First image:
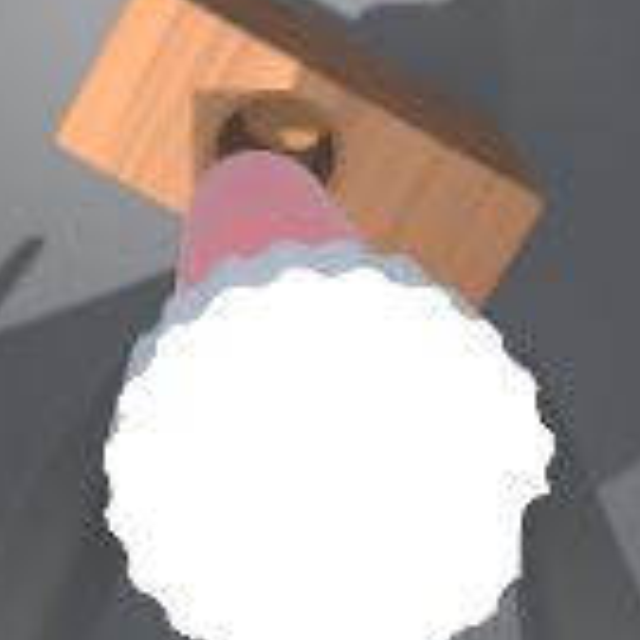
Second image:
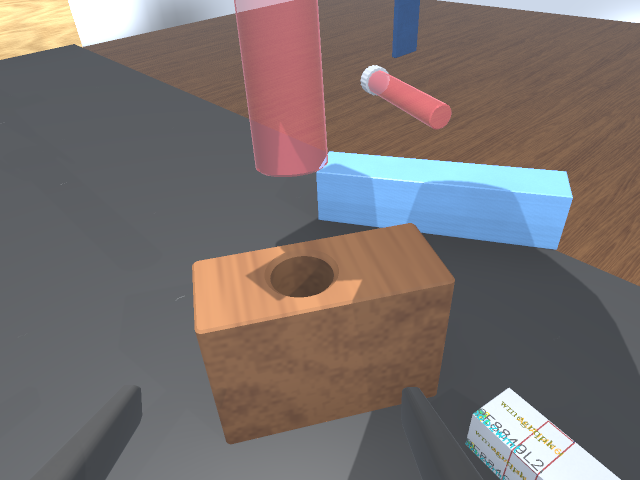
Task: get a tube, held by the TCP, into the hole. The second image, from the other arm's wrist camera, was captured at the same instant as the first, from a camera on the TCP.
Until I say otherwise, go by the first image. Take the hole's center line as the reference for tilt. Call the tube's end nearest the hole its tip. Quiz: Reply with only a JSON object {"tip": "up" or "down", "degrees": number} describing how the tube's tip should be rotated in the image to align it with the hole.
{"tip": "up", "degrees": 9}
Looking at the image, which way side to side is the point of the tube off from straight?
Left
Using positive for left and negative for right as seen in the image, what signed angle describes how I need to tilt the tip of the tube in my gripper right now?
-6°
